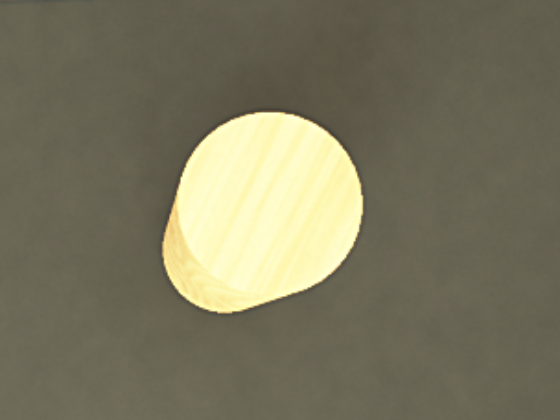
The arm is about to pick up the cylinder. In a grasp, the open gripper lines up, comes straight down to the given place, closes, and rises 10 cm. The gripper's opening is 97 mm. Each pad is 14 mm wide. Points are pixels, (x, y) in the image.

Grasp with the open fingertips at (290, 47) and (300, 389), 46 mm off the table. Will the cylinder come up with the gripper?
Yes.
